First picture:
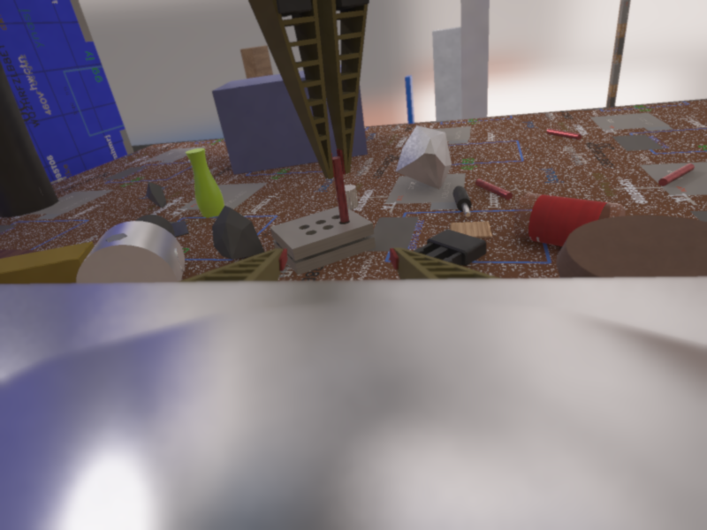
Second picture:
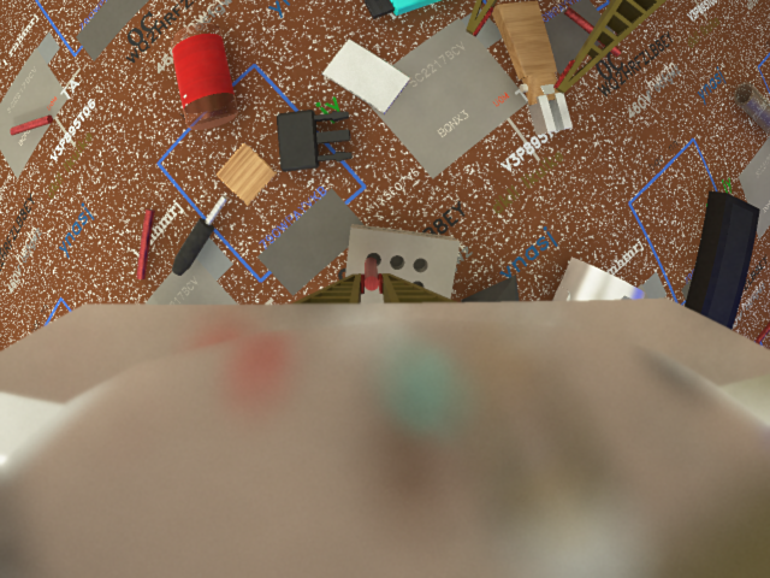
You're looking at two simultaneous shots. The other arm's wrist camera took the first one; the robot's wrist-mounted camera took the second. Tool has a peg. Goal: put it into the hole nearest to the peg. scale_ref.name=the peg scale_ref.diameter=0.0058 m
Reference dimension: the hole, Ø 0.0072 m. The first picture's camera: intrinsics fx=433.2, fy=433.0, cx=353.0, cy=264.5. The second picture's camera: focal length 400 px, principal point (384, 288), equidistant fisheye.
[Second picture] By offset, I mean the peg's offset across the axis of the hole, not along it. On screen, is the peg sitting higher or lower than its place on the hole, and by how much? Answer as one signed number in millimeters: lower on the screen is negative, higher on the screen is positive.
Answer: -1.5 mm
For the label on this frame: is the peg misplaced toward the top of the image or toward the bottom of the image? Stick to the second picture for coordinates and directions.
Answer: Bottom
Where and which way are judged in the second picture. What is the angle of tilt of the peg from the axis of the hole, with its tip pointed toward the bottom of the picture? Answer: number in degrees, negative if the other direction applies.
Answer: 0
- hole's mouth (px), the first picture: (344, 222)
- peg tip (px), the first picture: (344, 220)
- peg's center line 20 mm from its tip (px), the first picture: (340, 190)
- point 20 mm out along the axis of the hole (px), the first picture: (339, 192)
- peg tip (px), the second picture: (370, 263)
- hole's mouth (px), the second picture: (373, 259)
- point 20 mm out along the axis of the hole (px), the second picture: (374, 268)
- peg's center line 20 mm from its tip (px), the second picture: (371, 272)
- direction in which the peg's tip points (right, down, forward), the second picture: [-0.04, -0.26, 0.97]
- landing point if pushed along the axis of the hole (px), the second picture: (370, 263)
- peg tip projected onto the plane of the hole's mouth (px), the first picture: (344, 220)
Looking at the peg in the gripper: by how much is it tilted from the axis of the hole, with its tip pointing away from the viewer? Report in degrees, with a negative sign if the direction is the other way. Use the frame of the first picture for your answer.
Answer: 0
